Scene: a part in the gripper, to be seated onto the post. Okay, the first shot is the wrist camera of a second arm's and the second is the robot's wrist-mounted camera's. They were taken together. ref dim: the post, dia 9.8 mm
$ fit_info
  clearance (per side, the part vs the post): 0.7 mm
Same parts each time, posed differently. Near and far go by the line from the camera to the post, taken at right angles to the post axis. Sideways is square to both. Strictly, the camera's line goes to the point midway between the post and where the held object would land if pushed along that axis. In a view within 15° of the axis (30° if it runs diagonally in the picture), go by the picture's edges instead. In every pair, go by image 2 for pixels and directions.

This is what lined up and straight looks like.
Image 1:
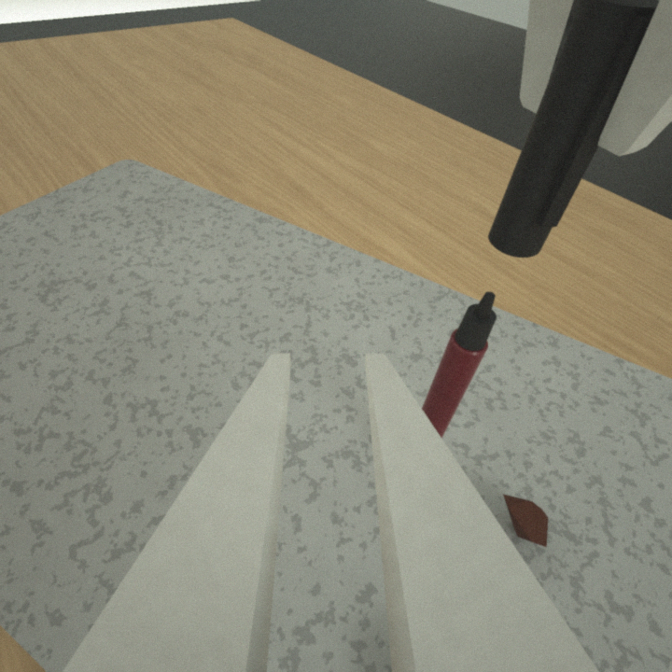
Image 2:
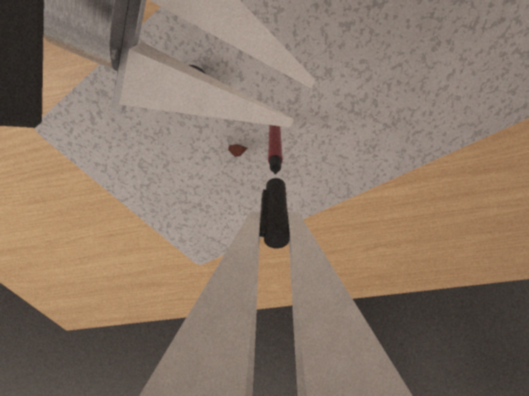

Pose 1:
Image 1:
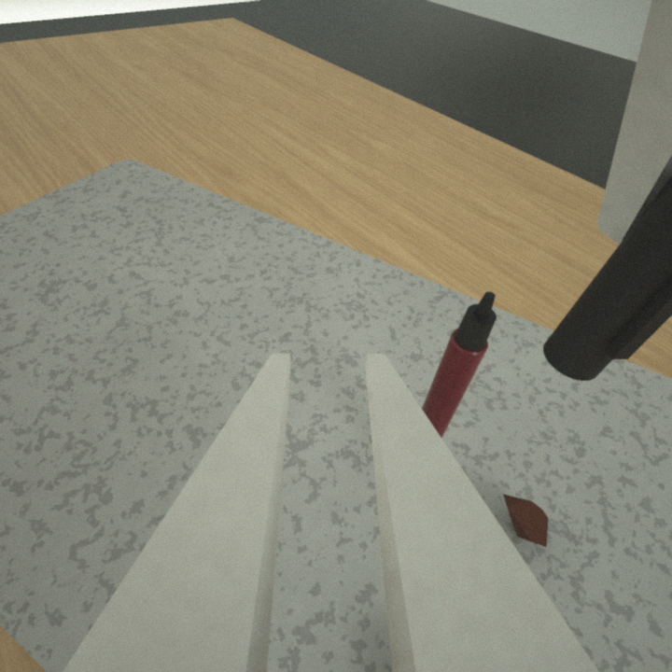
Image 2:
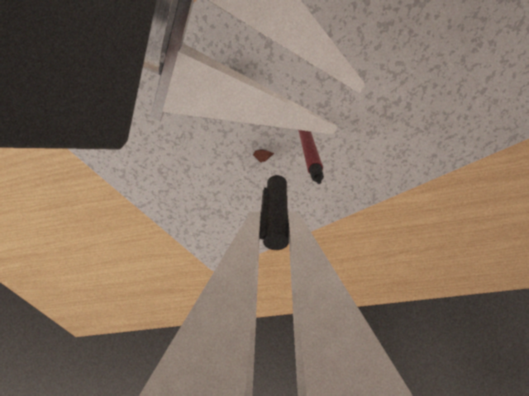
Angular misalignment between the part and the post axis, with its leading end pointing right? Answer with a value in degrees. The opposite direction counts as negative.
2.3
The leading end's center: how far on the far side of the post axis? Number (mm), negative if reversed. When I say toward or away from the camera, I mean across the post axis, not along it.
-8
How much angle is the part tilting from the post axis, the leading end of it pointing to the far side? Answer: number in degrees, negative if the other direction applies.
-4.8
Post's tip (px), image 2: [319, 182]

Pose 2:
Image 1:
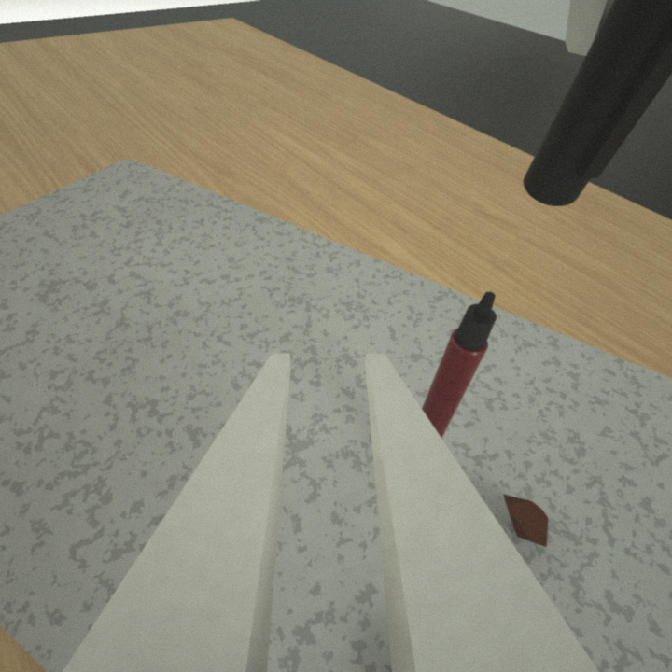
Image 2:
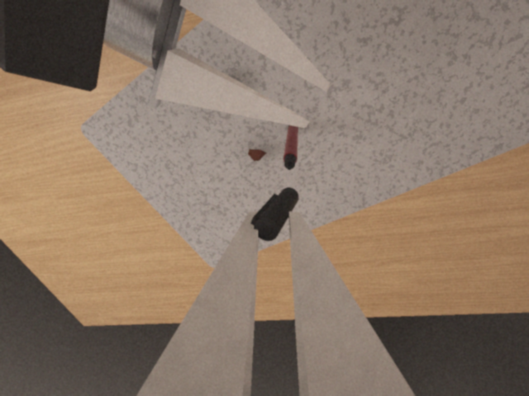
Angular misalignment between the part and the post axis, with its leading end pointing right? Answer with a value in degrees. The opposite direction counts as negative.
12.1
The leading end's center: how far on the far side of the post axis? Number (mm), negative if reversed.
7
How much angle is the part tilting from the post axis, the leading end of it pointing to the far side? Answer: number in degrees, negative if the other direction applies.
9.6
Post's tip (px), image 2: [289, 168]

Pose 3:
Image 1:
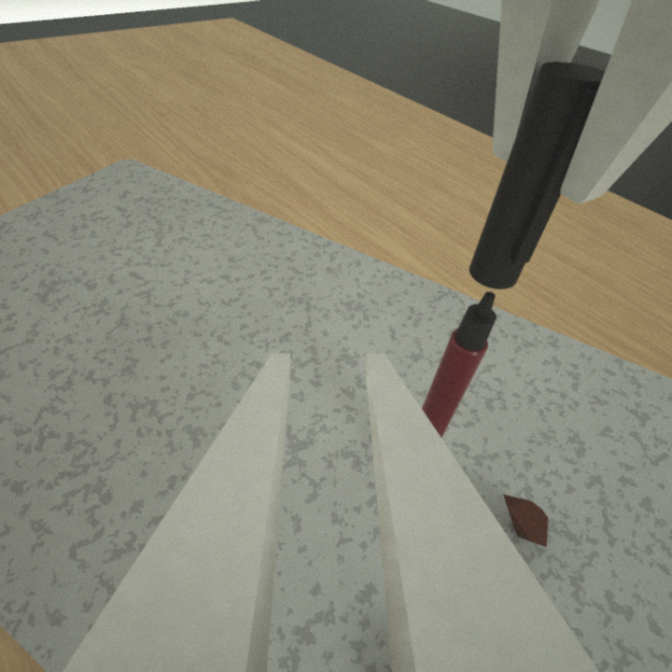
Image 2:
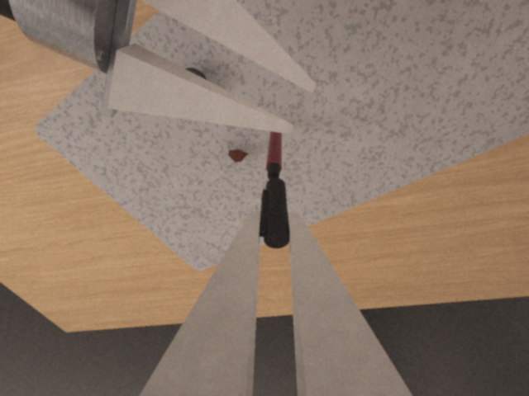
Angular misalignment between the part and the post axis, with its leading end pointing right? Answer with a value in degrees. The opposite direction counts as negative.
-1.9
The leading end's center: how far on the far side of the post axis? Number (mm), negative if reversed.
0
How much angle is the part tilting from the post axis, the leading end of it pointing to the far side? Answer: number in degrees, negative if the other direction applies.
-0.7
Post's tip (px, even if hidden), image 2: [273, 181]

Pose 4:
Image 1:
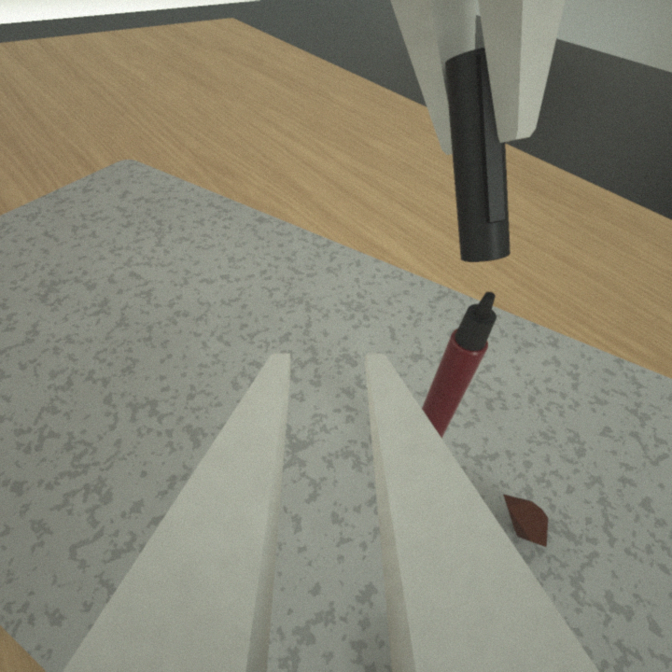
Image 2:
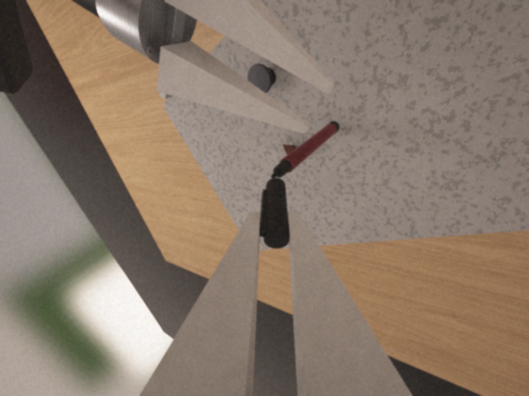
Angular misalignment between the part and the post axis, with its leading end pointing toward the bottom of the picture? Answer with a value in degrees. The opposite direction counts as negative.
-23.7
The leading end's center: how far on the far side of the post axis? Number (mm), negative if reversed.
-4
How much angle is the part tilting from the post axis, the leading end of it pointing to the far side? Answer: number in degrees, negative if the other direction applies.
22.1
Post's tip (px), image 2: [272, 176]
